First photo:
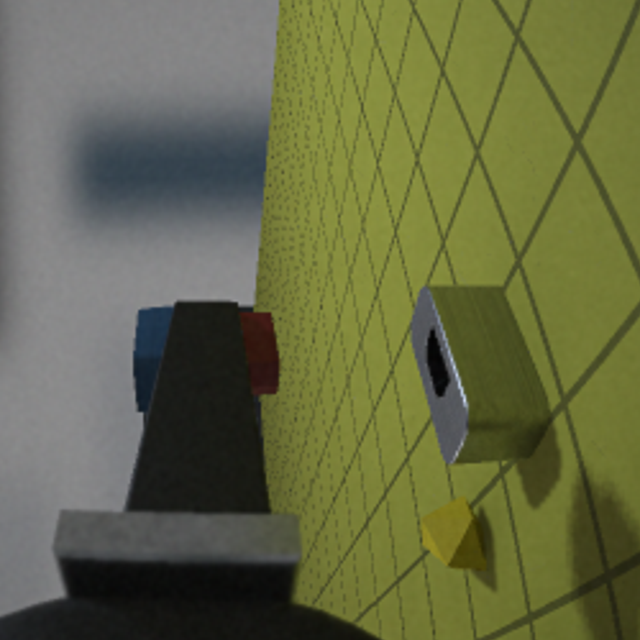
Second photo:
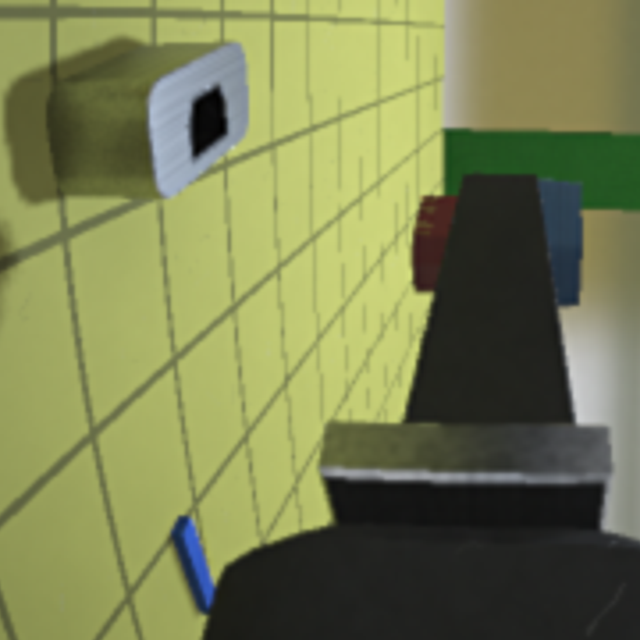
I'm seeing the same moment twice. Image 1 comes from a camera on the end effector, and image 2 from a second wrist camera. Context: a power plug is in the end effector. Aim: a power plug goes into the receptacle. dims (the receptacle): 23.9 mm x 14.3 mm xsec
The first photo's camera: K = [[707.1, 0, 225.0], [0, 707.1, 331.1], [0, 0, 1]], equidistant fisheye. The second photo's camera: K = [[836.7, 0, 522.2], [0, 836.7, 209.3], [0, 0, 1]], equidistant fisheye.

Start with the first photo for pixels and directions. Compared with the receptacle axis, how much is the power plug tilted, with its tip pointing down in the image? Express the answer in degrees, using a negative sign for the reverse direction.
0

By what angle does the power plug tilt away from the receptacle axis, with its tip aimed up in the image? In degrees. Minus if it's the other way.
0

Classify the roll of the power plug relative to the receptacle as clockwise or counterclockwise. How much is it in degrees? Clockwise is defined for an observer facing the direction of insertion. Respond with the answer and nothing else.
Counterclockwise, 13°

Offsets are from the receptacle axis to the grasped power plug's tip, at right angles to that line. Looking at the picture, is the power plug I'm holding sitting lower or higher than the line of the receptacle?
higher

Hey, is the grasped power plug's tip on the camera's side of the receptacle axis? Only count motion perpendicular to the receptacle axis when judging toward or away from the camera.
Yes

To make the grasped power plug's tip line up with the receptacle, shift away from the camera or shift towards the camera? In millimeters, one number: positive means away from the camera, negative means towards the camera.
28.6
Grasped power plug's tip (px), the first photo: (274, 356)
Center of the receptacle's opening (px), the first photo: (436, 365)
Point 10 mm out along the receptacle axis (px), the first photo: (407, 366)
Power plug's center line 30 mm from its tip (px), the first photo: (166, 358)
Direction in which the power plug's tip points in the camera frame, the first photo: [1.00, -0.02, 0.04]
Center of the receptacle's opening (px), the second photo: (208, 119)
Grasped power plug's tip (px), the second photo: (419, 238)
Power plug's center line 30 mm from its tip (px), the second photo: (546, 242)
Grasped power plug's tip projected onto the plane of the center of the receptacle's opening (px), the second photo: (196, 230)
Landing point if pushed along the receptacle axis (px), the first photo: (467, 350)
